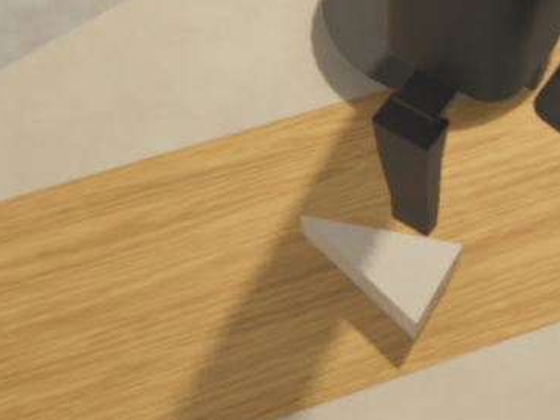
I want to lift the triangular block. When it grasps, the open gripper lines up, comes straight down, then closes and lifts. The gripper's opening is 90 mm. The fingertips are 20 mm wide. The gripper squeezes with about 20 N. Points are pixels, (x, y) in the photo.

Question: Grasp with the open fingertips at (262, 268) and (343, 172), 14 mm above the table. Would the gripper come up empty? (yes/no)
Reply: no
